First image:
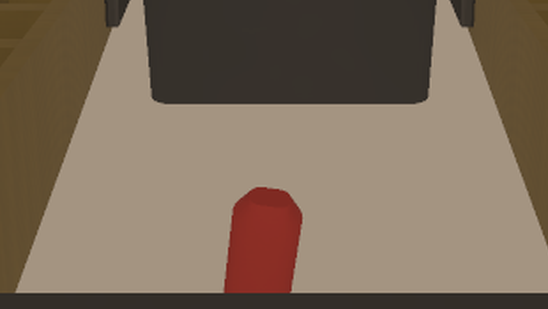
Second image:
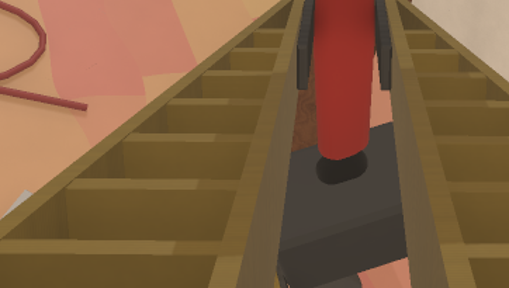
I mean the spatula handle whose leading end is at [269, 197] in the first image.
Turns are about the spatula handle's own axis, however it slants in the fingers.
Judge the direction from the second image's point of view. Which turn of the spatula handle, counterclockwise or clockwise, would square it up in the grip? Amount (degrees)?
21.0° clockwise

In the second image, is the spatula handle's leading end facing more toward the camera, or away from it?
Away
